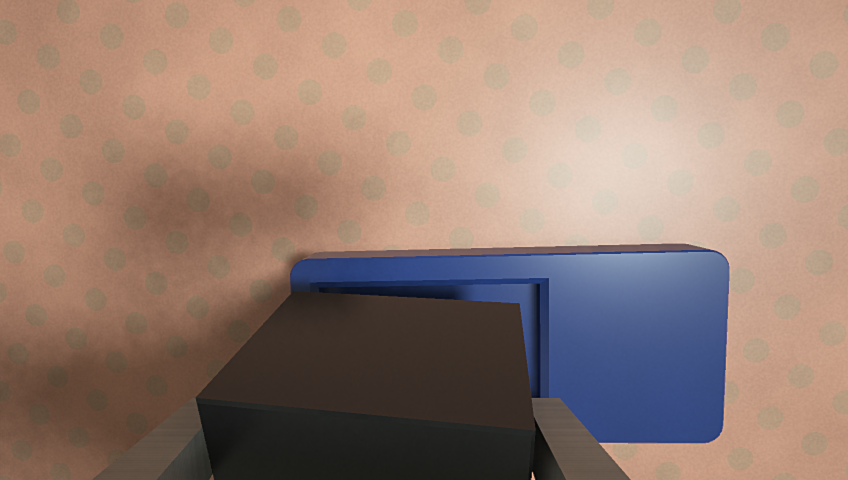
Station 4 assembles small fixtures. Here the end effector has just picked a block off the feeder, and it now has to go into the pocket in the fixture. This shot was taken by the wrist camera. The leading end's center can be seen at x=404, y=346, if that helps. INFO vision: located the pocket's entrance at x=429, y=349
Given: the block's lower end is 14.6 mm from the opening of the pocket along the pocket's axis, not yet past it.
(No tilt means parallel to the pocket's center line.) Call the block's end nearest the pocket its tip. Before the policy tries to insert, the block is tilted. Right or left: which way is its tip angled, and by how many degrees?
Right, 3.2 degrees

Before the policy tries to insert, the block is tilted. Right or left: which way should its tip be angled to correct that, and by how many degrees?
Left, 3.2 degrees
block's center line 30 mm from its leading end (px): x=375, y=433
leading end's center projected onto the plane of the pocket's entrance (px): x=408, y=328

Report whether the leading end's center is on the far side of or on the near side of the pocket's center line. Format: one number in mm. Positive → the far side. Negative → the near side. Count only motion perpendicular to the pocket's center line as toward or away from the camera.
-5.0

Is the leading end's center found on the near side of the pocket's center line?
yes

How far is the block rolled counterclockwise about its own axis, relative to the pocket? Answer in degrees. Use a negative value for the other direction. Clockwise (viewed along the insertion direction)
-2.0

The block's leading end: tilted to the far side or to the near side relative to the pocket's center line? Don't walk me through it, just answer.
near side

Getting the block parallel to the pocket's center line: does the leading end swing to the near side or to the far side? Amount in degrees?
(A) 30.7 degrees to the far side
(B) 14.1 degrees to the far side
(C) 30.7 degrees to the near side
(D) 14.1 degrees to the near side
B
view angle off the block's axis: 35.0 degrees

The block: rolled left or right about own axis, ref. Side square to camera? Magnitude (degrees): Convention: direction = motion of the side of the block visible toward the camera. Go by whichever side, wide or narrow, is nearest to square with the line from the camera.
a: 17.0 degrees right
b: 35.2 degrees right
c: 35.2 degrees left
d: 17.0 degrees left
d
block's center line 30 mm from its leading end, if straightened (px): x=389, y=402
